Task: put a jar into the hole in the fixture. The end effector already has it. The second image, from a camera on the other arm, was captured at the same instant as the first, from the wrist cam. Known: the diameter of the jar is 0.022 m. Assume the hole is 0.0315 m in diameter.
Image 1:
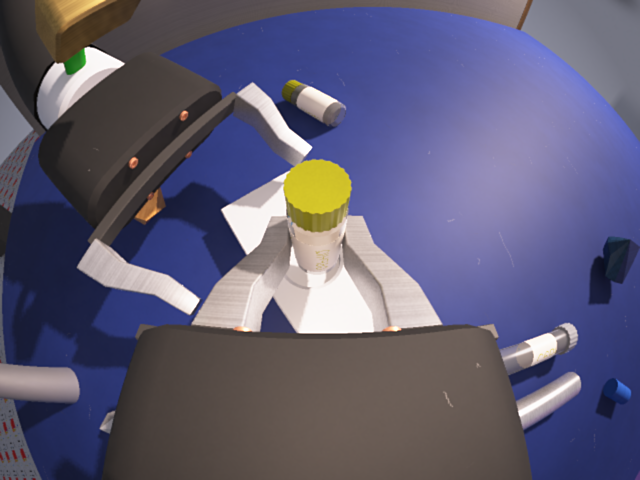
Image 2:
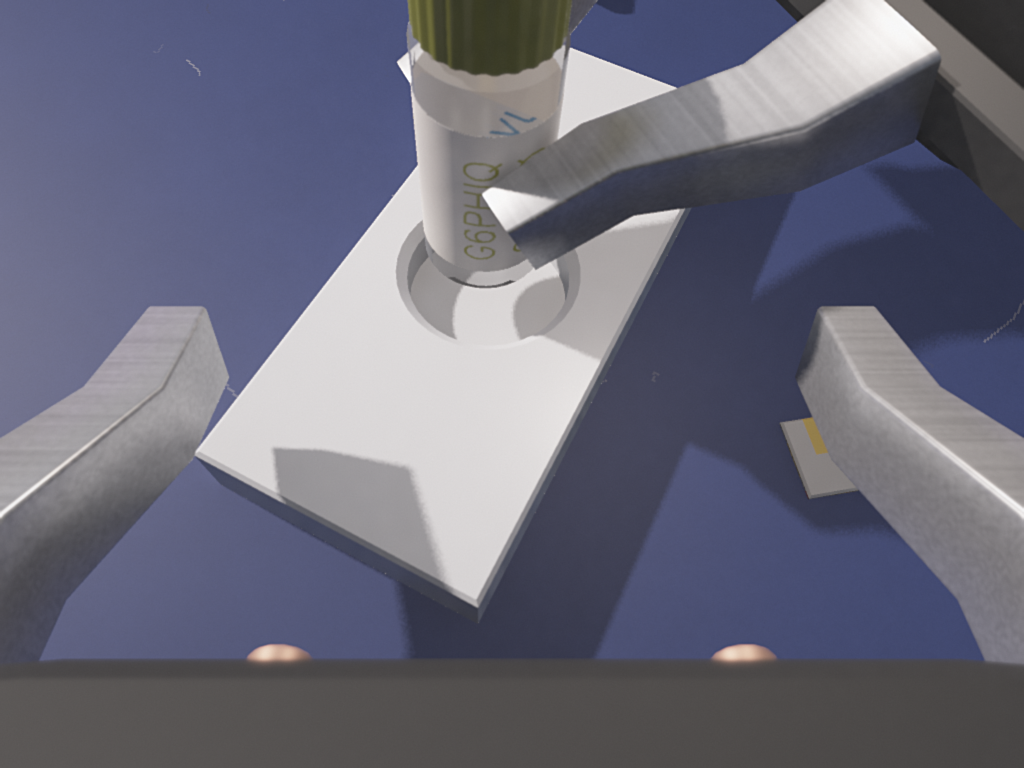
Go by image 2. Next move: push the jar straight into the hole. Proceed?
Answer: Yes. It's lined up and straight, so slide it straight in.

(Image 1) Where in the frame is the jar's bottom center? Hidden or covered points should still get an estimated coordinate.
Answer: (316, 255)

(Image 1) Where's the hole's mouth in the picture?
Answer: (310, 256)

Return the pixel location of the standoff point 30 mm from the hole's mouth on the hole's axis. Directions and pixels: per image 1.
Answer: (309, 231)

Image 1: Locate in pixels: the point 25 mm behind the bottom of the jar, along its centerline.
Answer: (316, 234)

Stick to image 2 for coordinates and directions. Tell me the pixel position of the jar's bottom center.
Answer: (484, 246)

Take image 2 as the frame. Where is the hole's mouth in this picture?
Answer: (488, 269)

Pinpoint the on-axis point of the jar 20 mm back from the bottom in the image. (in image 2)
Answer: (485, 171)

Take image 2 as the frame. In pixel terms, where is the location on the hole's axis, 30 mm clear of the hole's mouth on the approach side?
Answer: (491, 154)

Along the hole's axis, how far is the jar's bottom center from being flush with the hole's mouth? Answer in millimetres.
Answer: 3.2 mm

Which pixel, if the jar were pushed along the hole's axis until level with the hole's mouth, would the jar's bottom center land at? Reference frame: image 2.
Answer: (484, 256)

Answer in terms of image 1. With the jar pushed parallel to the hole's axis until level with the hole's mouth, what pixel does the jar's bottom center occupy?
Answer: (316, 257)

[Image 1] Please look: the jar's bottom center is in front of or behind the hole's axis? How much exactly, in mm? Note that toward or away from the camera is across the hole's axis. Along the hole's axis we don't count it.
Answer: in front, 0.6 mm
